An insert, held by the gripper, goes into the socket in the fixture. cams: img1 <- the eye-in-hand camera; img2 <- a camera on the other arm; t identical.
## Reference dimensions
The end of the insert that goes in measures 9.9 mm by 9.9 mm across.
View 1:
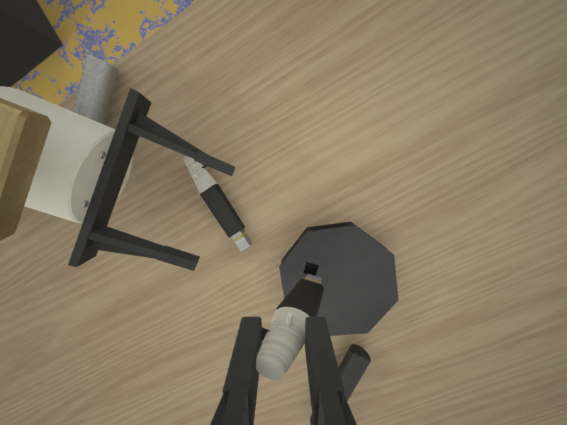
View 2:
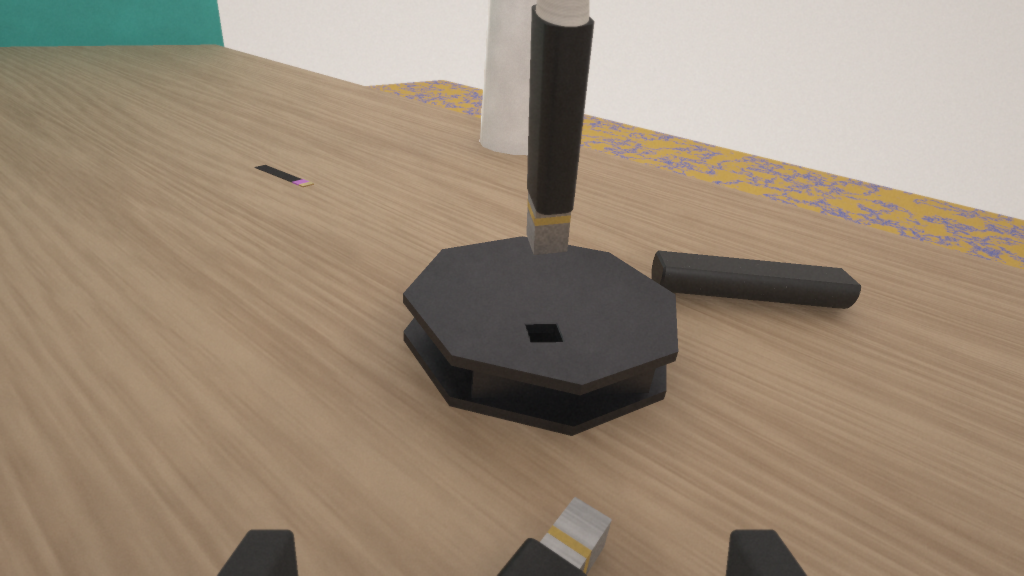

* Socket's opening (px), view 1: (311, 269)
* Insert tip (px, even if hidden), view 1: (313, 282)
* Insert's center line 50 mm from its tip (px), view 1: (299, 310)
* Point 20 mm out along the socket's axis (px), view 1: (311, 279)
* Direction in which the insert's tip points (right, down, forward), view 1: [0.26, 0.02, 0.96]
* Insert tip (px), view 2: (546, 243)
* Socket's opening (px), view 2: (544, 332)
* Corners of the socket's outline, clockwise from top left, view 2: (525, 323), (556, 323), (563, 341), (531, 341)
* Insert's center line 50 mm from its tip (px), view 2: (558, 69)
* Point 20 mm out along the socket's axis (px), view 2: (552, 277)
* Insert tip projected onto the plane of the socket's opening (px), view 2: (534, 331)
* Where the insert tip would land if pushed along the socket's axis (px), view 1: (312, 266)
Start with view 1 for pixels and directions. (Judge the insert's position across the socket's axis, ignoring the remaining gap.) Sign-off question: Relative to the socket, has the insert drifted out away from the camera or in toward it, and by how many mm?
In toward the camera, 2.8 mm
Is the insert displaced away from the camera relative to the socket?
No
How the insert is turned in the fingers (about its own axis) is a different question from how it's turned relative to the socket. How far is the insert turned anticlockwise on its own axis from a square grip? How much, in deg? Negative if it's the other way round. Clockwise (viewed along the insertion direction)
-13
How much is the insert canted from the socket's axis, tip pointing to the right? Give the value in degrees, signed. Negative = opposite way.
9
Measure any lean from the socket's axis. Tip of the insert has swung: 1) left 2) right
2
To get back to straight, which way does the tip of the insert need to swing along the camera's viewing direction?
Toward the camera
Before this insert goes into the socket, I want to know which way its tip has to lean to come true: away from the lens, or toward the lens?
Toward the lens
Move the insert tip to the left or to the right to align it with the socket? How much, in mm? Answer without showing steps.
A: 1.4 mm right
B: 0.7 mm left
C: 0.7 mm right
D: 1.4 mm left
D
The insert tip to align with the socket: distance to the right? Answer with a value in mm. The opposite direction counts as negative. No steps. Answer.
-1.4
